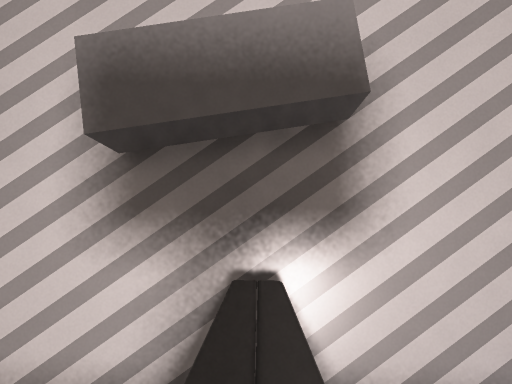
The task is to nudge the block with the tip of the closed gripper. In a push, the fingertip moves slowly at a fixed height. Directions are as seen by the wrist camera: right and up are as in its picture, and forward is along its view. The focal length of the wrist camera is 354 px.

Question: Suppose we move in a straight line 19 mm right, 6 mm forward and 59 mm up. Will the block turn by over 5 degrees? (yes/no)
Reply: yes

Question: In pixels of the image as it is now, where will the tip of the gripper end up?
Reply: [326, 74]

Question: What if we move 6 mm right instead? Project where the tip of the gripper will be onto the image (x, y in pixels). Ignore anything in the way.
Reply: [281, 291]
